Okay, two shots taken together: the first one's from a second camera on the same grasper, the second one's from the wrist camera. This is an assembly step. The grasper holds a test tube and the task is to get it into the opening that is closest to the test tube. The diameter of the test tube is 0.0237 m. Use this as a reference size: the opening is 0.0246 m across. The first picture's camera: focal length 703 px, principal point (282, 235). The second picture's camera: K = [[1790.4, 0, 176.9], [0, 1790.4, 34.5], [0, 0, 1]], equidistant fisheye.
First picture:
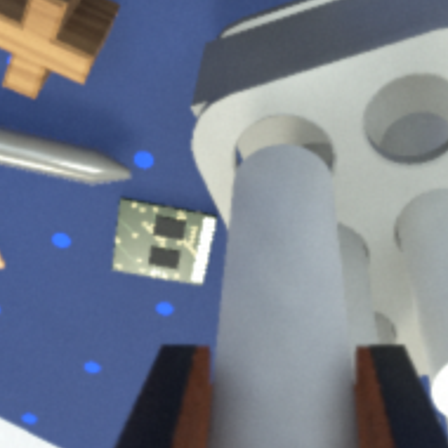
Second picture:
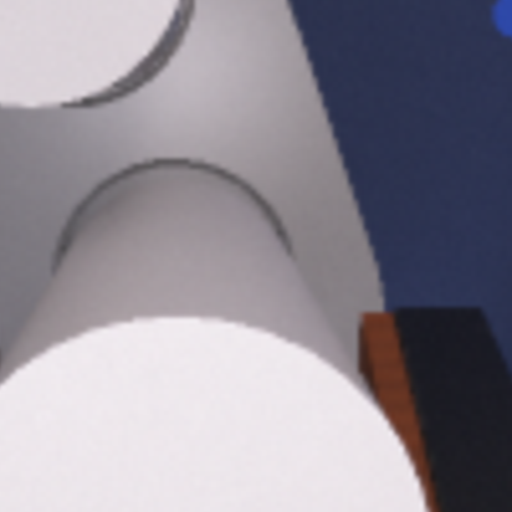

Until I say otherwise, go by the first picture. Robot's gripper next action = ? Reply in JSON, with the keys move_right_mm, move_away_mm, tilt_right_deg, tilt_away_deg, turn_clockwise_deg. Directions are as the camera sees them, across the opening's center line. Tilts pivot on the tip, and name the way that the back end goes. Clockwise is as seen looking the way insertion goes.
{"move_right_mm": 0.4, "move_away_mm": 0.2, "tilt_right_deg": 0, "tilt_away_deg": 0, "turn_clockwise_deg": 0}
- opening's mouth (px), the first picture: (284, 161)
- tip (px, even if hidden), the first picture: (282, 185)
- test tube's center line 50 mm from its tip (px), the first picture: (282, 337)
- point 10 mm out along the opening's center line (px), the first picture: (284, 183)
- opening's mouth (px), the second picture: (173, 280)
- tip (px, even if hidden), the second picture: (177, 295)
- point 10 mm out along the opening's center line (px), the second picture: (173, 292)
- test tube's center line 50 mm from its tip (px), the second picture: (177, 381)
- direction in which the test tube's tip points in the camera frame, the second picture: [0.00, 0.02, 1.00]
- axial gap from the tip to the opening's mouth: 11.3 mm
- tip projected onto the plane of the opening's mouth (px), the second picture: (177, 282)
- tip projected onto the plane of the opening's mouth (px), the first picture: (282, 160)
